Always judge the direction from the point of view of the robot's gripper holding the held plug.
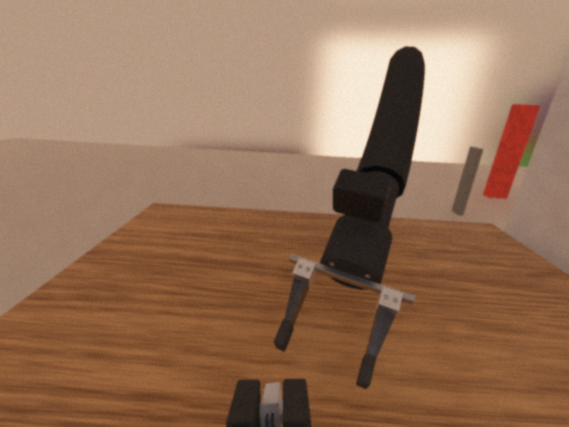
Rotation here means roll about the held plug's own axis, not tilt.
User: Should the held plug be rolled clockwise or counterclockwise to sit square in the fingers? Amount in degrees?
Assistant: 5 degrees clockwise
